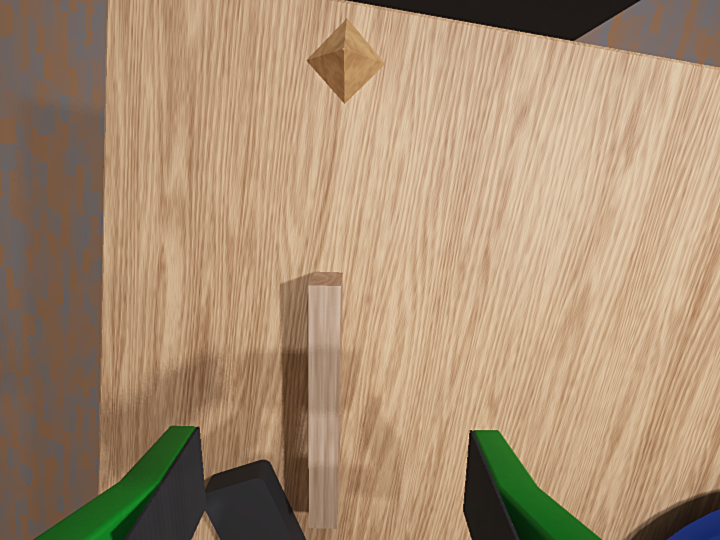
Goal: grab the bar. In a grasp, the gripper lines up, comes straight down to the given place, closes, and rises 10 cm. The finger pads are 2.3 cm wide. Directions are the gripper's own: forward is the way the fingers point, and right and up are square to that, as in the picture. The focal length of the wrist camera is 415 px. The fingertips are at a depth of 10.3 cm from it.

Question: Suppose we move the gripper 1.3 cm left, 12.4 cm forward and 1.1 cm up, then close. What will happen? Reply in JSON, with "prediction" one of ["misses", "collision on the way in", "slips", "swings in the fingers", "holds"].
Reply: {"prediction": "misses"}
